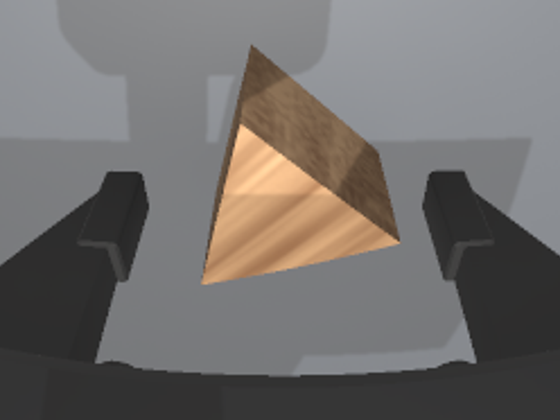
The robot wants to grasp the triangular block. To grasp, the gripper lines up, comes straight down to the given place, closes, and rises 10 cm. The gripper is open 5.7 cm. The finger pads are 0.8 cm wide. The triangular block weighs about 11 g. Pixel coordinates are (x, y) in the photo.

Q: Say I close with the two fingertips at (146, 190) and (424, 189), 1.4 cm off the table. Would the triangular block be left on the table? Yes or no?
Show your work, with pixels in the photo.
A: Way in: clear.
The fingers overlap it by 1.5 cm from their tips.
Width at the pads: 3.5 cm
Once gripped, the pads press on it about 5° from head-on.
Weight: about 11 g
Center of mass: (281, 175), 0.8 cm horizontally from the middle of where it's gripped
The pads can hold that.
Answer: No
